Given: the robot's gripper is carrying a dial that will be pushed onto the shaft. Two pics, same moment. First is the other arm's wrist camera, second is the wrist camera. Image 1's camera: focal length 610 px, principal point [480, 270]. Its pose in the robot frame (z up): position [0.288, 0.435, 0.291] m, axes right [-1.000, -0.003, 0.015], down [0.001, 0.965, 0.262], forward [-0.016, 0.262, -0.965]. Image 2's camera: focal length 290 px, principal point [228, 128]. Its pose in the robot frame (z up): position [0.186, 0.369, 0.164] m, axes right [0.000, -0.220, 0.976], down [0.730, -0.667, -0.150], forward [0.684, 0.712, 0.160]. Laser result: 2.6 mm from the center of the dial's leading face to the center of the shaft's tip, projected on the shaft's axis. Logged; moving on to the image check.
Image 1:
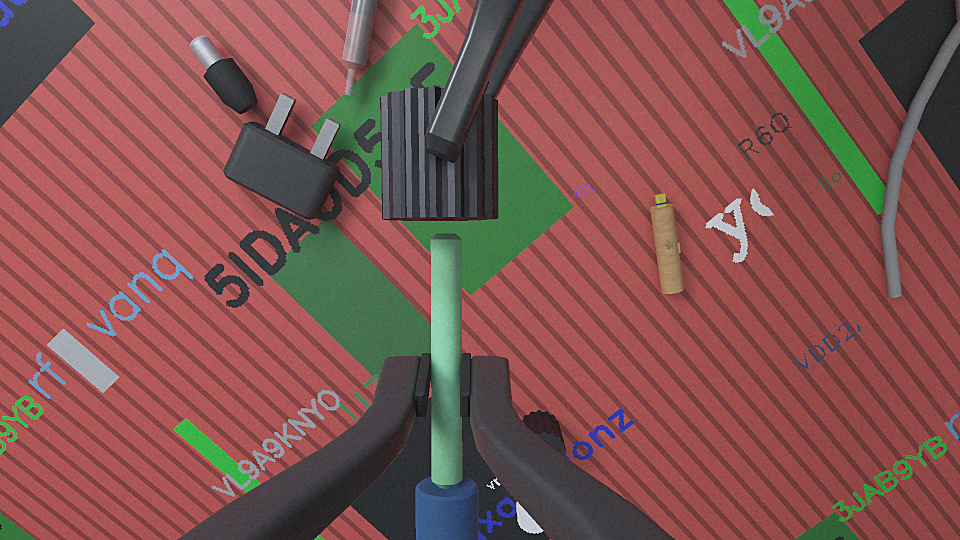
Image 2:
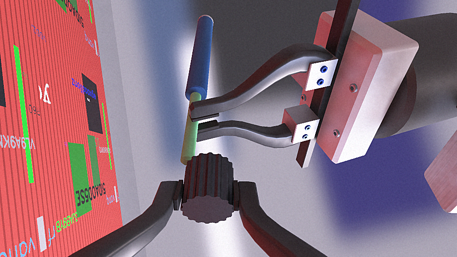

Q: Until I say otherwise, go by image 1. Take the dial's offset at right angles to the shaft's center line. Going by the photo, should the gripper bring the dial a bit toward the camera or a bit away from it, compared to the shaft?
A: A bit away from the camera, 10.9 mm.
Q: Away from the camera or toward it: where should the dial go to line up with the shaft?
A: Away from it
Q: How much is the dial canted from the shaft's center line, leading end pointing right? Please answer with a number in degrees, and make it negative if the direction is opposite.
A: 1
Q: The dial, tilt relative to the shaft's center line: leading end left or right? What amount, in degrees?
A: Right, 1°
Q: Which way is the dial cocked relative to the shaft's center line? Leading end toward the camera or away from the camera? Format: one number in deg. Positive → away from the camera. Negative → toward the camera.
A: 0
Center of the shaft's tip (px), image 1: [446, 233]
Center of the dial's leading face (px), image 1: [440, 219]
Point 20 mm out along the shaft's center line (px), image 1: [446, 137]
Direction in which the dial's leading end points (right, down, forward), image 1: [0.01, 1.00, 0.05]
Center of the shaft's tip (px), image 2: [186, 162]
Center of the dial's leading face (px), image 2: [209, 168]
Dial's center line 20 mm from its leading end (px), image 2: [207, 205]
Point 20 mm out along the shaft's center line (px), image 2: [182, 199]
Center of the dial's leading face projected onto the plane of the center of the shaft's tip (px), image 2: [209, 163]
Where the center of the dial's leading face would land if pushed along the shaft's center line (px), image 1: [440, 232]
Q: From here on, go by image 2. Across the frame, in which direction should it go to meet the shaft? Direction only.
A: left
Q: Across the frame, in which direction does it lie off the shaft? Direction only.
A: right
